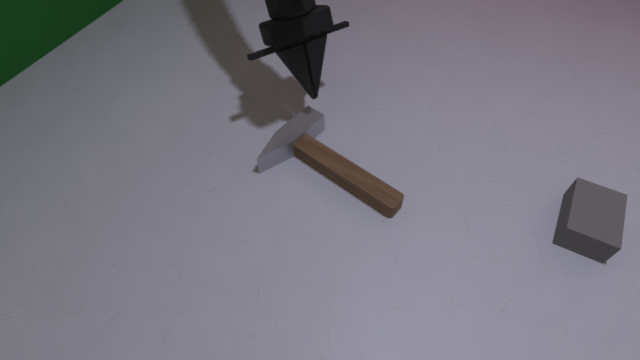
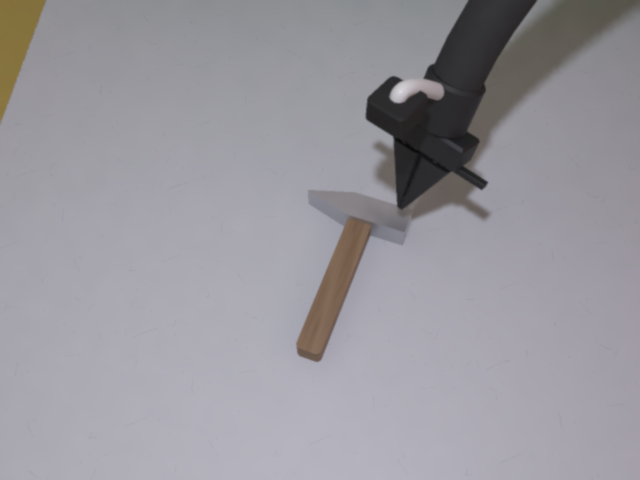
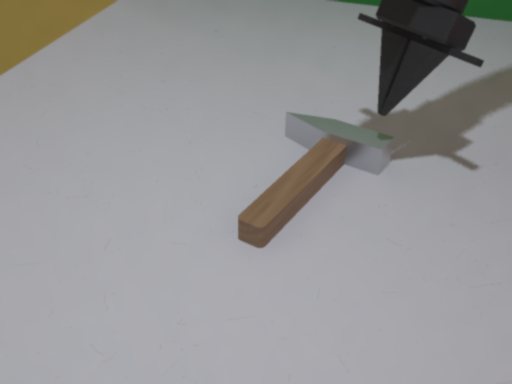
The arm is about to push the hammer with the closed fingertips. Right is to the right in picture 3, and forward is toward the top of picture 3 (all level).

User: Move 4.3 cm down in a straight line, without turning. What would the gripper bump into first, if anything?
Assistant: The hammer
